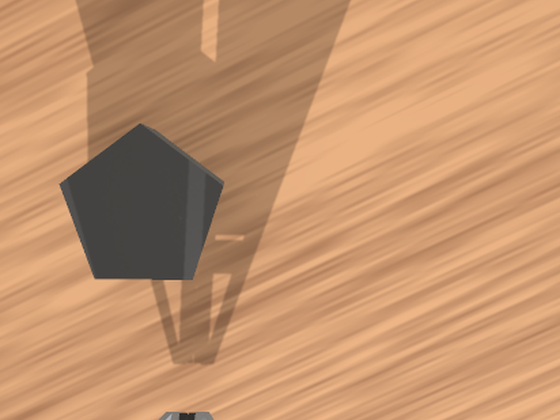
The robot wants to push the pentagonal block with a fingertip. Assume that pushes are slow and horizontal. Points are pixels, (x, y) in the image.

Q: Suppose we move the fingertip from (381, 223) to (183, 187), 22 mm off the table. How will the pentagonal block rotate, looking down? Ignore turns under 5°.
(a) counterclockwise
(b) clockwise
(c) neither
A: a
